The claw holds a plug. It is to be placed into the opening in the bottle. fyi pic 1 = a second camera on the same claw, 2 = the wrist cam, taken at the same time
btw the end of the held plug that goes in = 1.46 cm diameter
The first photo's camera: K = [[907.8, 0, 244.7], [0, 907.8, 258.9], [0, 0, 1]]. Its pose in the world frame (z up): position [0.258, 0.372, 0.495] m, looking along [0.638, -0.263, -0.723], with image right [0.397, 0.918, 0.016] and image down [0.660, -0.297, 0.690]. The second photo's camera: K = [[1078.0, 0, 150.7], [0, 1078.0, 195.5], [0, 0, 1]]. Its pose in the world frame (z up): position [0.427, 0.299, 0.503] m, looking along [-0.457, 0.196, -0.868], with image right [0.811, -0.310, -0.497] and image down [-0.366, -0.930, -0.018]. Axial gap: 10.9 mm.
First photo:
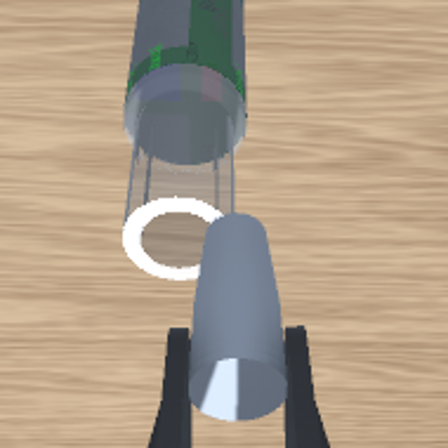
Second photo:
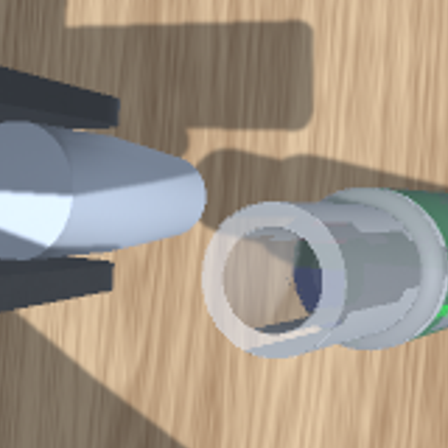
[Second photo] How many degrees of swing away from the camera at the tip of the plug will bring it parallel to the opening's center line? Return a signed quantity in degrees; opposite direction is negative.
0

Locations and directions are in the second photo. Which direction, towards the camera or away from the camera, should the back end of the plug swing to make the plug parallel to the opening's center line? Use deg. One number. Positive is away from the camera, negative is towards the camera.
0

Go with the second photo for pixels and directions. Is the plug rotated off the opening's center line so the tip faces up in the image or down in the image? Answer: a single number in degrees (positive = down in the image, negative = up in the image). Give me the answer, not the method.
0

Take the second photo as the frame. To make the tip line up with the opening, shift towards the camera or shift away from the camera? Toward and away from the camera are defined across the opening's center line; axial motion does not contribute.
Towards

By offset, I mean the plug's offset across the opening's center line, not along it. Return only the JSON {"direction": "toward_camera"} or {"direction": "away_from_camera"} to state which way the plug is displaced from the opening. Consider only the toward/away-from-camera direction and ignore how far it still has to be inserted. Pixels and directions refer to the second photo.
{"direction": "away_from_camera"}

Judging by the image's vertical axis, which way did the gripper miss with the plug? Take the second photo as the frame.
Up

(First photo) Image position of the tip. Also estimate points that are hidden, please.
(235, 235)

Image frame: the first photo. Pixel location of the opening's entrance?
(178, 240)

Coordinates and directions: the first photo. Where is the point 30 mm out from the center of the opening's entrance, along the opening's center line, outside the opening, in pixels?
(172, 355)

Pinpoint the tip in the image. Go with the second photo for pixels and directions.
(170, 196)

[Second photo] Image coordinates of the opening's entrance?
(271, 280)

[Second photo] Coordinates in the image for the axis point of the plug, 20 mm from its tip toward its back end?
(92, 193)

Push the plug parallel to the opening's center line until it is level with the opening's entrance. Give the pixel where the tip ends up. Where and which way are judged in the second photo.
(205, 197)

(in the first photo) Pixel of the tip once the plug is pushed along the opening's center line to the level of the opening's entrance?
(235, 197)

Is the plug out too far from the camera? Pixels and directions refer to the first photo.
No

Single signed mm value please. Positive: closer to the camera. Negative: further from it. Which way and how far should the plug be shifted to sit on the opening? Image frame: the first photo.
-11.6

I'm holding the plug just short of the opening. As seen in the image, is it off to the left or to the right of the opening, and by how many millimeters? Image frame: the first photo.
To the right, 10.9 mm

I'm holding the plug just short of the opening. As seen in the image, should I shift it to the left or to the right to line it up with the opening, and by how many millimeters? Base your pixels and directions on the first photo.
To the left, 10.9 mm
